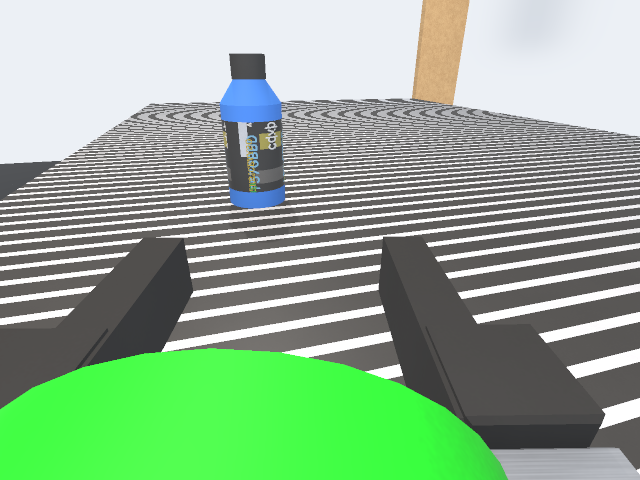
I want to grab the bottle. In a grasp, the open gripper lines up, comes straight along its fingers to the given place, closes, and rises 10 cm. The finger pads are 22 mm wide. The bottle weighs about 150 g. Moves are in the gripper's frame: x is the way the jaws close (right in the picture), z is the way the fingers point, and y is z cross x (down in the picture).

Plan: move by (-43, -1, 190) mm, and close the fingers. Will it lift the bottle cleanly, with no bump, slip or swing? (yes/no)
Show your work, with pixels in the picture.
Open fingertips: (209, 147) and (290, 147)
Their height above the table: 53 mm
Way in: clear.
The fingers overlap it by 3 mm from their tips.
They meet a corner or a slope.
That's too steep for friction to hold.
Answer: no
